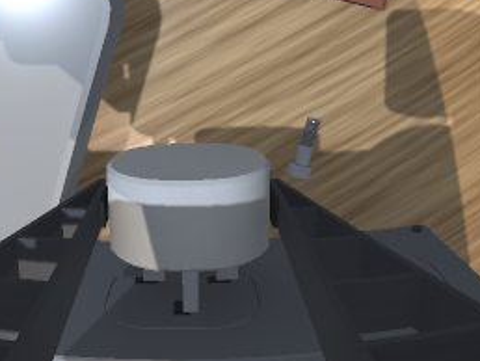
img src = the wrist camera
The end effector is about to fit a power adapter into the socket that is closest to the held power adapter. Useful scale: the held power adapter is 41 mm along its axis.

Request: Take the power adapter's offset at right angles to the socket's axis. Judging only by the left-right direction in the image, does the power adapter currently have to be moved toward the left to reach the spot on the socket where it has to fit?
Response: Yes
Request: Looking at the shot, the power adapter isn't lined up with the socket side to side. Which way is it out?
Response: Right
